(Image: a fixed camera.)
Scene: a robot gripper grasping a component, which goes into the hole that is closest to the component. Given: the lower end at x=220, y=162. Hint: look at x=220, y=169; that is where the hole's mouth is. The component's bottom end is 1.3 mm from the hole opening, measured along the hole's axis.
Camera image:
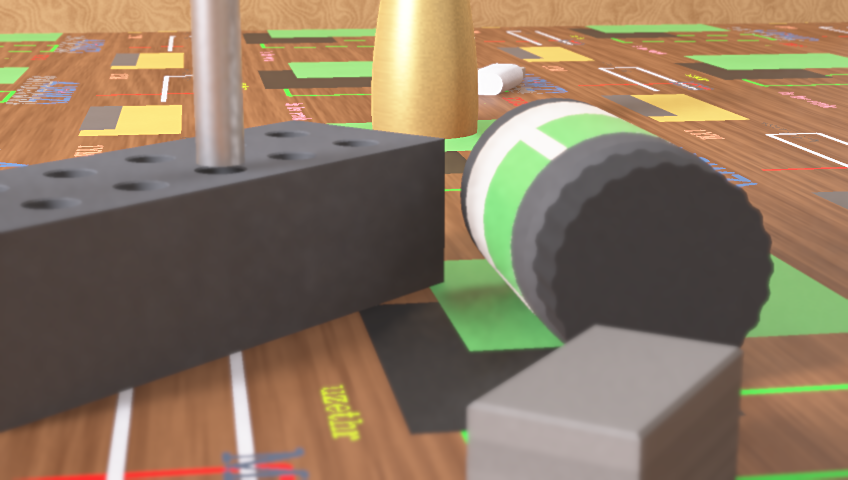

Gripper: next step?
It's lined up and straight, so slide it straight in.
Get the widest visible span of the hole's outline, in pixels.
49 px
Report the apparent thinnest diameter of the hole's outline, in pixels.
9 px
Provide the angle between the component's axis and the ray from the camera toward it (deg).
80°
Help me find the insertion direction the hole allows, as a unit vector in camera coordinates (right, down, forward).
[0.00, 0.97, 0.24]
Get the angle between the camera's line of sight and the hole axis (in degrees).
80°
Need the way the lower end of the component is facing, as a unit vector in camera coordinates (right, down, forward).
[0.00, 0.97, 0.24]
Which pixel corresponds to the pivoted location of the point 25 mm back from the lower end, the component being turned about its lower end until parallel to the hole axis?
x=215, y=17
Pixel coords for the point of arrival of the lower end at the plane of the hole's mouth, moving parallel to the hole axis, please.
x=221, y=169
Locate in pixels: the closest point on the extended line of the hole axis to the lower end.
x=220, y=162
